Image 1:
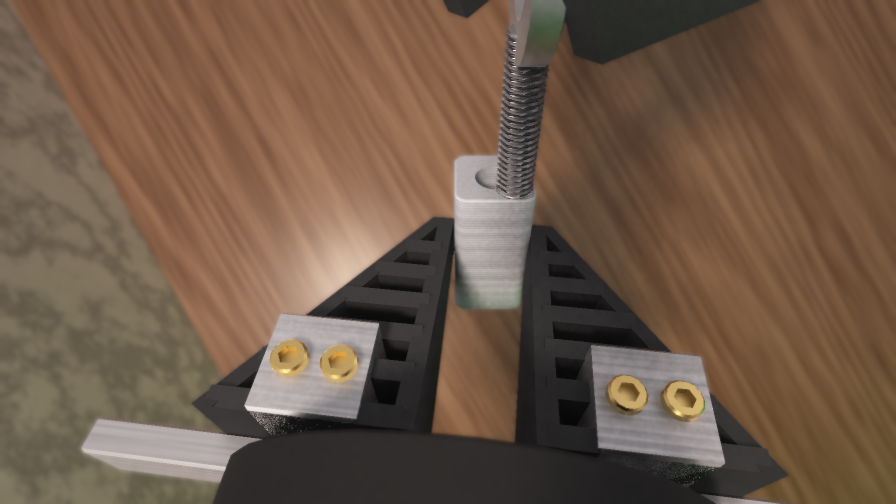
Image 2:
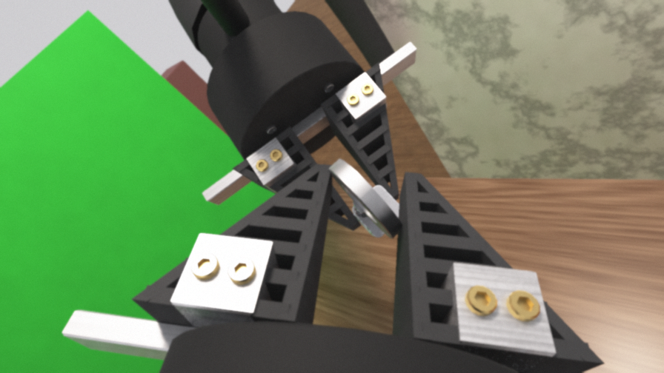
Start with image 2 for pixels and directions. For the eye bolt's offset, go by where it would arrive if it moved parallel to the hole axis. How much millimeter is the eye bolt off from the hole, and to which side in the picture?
5.7 mm to the left
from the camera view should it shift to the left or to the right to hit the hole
to the right
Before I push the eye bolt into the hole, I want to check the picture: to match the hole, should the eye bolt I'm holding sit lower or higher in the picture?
lower
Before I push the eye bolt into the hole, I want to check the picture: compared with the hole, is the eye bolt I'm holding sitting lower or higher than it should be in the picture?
higher
